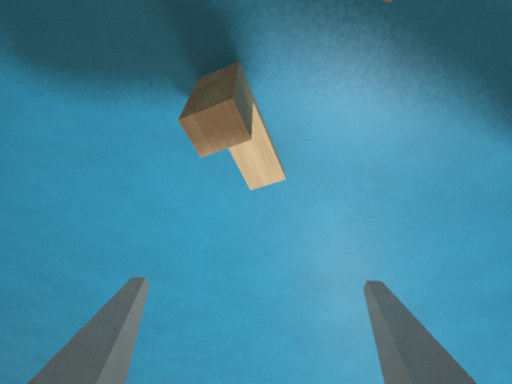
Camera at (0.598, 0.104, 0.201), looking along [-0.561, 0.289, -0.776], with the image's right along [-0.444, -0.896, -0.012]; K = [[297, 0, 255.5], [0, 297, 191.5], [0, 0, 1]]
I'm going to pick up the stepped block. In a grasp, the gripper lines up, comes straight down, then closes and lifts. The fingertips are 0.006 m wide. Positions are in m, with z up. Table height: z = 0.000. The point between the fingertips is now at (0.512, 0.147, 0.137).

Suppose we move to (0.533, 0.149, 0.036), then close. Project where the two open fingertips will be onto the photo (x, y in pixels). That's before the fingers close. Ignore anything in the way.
(171, 118) and (306, 119)

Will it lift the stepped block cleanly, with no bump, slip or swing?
Yes.

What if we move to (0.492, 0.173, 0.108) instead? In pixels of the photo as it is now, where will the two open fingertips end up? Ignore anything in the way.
(150, 265) and (308, 267)

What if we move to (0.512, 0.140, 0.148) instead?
(155, 303) and (394, 306)

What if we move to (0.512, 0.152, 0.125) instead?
(147, 258) and (345, 261)

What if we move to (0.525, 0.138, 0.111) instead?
(163, 205) and (361, 207)
